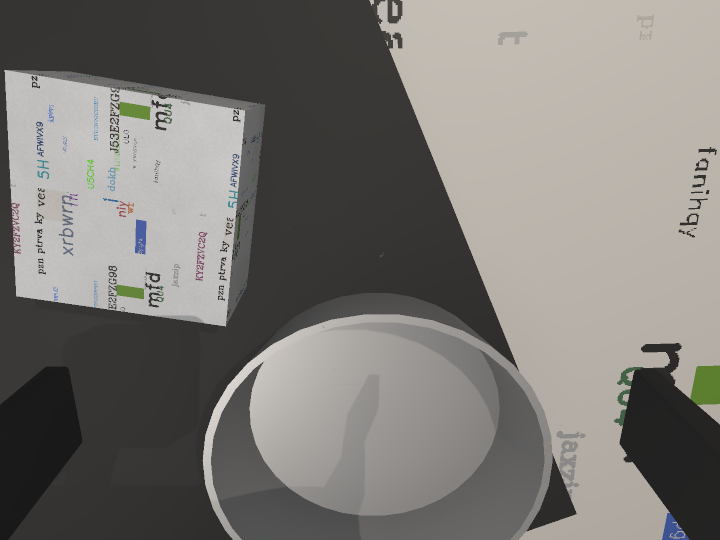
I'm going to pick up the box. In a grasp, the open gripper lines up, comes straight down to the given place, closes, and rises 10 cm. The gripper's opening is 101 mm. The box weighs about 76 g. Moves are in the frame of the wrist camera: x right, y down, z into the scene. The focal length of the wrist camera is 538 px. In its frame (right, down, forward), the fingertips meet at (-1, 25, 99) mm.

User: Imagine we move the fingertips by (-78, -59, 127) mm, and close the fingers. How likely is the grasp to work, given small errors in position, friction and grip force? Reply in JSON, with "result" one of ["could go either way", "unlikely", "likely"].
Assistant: {"result": "could go either way"}

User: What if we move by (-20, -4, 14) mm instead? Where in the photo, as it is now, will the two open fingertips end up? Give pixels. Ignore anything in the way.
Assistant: (18, 368) and (500, 370)

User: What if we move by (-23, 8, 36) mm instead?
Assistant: (61, 402) and (464, 403)

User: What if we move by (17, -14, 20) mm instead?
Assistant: (202, 318) and (661, 321)

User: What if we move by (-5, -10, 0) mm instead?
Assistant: (46, 349) and (597, 352)
